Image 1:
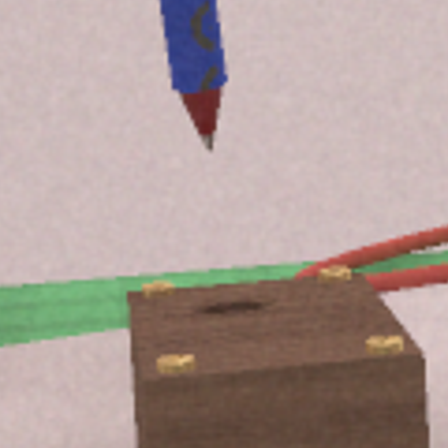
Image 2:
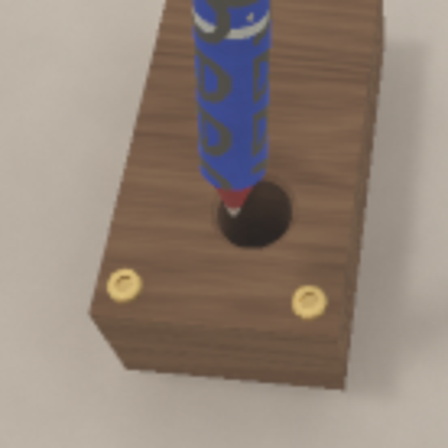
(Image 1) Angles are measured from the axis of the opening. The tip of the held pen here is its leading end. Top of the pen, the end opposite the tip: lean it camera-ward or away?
Away
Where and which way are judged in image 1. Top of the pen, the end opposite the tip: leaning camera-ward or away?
Camera-ward
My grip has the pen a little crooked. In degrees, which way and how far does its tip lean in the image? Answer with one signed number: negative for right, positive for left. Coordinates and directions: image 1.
-4°
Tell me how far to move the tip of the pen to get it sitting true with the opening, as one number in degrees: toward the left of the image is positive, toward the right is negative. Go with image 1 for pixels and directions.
4°
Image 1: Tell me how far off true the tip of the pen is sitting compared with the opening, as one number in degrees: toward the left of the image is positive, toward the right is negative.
-4°
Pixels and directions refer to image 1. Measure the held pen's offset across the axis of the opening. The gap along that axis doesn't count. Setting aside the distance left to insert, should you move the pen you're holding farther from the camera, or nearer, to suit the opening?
Nearer
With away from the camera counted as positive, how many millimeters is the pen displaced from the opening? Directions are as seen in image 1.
12.3 mm
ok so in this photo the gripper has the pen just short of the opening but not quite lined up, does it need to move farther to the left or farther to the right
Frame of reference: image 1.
farther to the right
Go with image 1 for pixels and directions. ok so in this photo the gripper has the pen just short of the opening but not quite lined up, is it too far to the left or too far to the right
too far to the left
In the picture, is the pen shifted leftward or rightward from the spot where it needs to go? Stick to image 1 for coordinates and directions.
It's shifted leftward.
